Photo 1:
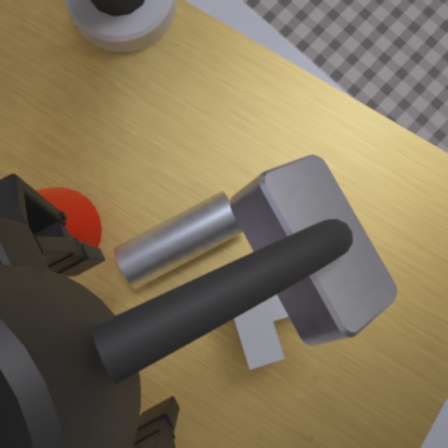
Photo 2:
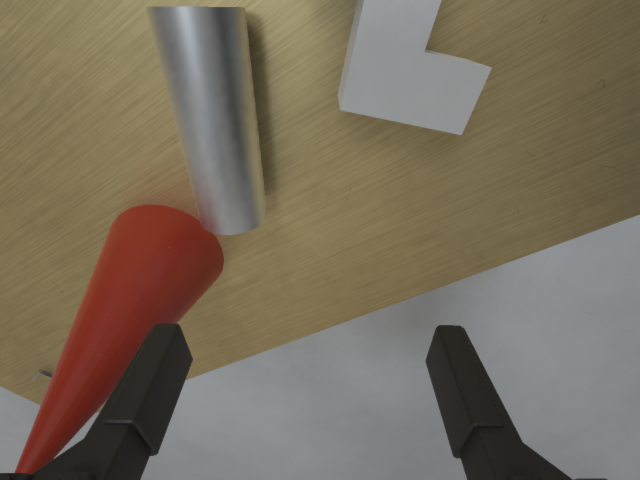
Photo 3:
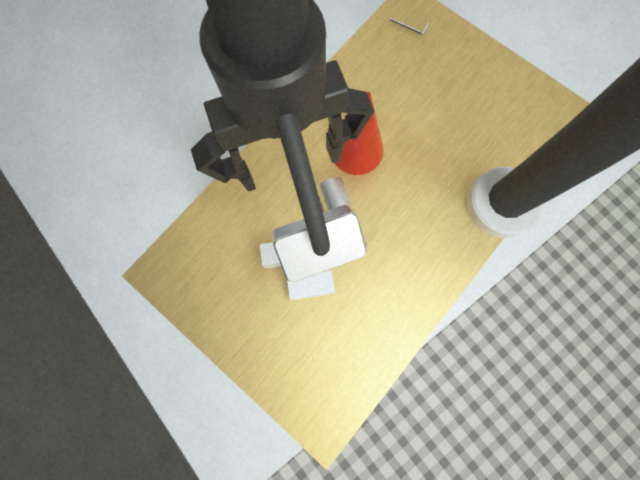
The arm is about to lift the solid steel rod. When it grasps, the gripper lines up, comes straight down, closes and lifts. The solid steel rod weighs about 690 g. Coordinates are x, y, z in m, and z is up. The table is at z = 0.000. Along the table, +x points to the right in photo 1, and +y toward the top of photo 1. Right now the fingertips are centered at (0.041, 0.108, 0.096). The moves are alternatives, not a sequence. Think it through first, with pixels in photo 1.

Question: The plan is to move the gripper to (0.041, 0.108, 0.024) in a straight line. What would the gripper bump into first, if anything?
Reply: Path of the gripper's tip: (123, 335) to (146, 322)
Height above the table: 0.096 m to 0.024 m
After 0.062 m, a finger hits the solid steel rod at (119, 267).
Answer: The solid steel rod

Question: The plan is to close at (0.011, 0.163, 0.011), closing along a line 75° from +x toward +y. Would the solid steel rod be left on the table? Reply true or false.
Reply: Open fingertips: (96, 301) and (127, 195)
Their height above the table: 0.011 m
Way in: clear.
The fingers overlap it by 0.020 m from their tips.
They meet a corner or a slope.
That's too steep for friction to hold.
Answer: true

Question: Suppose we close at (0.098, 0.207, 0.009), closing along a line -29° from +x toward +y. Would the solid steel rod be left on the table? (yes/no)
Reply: Open fingertips: (178, 166) and (272, 217)
Their height above the table: 0.009 m
Way in: clear.
The fingers overlap it by 0.025 m from their tips.
They only catch its edge, so the first finger pushes it aside.
Answer: yes
